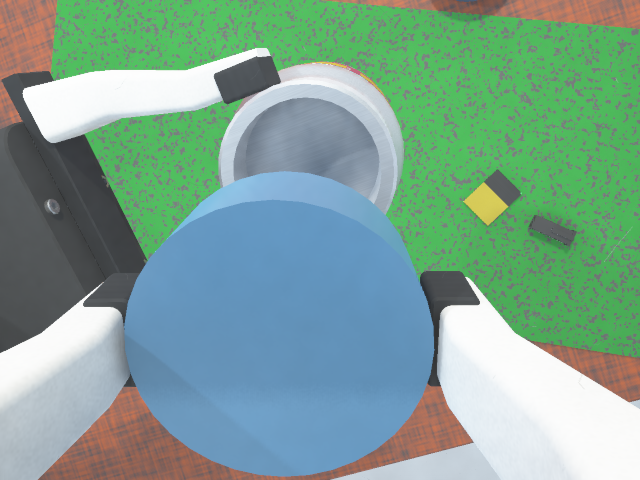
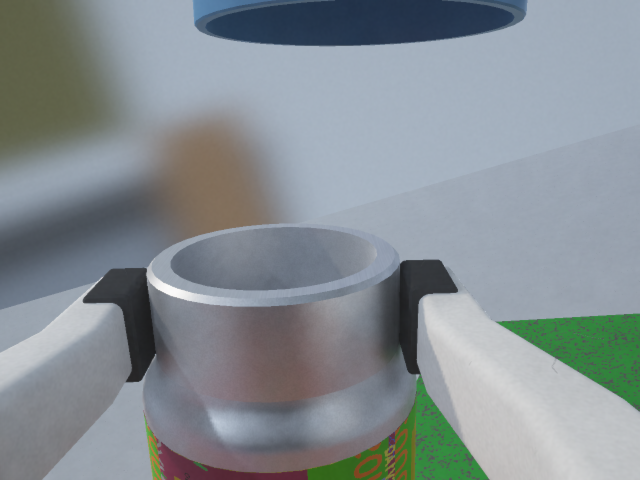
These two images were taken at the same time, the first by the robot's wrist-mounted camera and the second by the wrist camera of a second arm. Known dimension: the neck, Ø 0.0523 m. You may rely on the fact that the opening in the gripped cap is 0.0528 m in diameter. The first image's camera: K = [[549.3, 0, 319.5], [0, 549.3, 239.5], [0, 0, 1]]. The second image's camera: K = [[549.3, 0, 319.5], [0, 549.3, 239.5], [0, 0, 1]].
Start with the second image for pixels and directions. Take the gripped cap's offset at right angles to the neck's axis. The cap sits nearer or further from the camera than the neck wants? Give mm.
Nearer, 6.9 mm.
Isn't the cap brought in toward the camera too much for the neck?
Yes
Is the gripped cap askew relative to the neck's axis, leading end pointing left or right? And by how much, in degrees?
Left, 1°
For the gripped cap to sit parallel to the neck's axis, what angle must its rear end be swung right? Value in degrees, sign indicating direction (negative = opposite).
-1
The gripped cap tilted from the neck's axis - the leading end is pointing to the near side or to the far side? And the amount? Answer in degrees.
Near side, 3°
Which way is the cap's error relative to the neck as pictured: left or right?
Right
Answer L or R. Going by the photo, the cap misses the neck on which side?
R
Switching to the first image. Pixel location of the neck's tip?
(306, 174)
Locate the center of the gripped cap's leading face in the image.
(288, 294)
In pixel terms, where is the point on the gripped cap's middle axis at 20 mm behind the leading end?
(281, 337)
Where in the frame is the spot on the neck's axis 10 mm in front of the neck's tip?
(303, 181)
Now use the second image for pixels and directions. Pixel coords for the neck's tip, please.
(274, 253)
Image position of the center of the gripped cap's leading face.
(356, 28)
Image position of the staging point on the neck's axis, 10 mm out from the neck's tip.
(272, 206)
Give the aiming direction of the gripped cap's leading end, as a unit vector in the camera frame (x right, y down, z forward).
[0.02, 0.97, 0.23]
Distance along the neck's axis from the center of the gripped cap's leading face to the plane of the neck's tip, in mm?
43.3 mm
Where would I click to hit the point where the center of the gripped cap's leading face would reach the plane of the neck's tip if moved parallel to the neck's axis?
(359, 260)
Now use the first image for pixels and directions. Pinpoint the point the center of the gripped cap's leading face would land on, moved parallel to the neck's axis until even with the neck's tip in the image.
(306, 235)
